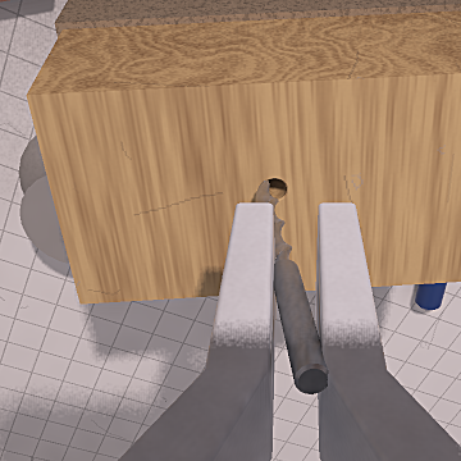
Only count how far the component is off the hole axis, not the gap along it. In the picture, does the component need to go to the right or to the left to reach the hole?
It needs to go to the right.
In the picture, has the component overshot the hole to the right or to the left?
It has overshot to the left.
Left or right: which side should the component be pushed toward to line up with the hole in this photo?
right
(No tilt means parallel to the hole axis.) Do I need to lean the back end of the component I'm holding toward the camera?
No.
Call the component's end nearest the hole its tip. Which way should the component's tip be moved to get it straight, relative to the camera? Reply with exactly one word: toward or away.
toward
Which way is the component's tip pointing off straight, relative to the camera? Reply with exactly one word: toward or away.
away
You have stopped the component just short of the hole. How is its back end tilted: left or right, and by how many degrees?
Right, 4°
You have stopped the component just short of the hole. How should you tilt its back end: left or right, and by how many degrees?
Left, 4°
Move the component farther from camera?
Yes
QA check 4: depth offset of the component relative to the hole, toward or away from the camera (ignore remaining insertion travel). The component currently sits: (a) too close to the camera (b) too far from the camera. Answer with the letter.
a
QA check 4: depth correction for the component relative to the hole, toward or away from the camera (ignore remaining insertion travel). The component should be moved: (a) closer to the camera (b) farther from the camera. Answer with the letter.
b
